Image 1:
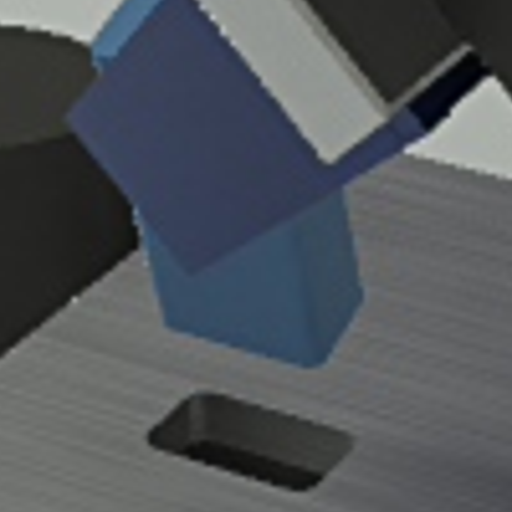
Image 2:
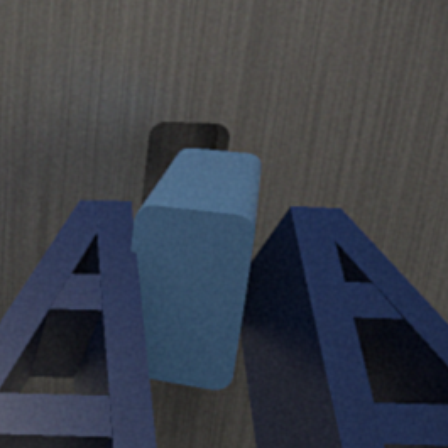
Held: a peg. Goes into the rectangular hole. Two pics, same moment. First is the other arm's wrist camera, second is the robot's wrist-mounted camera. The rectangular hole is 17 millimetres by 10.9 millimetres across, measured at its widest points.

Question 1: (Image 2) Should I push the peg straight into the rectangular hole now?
No. Swing the peg's rear end 21 degrees to the right, pivoting on its tip. Move the peg 0.9 mm toward the top of the picture. Then guide it straight in.
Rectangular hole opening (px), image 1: (251, 439)
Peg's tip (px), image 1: (262, 307)
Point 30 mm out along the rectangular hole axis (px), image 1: (258, 132)
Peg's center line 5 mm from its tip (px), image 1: (253, 267)
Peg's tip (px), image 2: (210, 216)
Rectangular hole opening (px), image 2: (183, 184)
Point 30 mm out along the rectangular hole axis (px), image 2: (260, 247)
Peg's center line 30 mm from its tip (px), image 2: (186, 291)
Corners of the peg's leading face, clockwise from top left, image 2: (177, 147), (263, 154), (243, 283), (162, 272)
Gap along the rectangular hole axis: 13.6 mm
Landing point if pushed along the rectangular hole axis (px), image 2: (181, 191)
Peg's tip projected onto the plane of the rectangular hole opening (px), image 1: (259, 443)
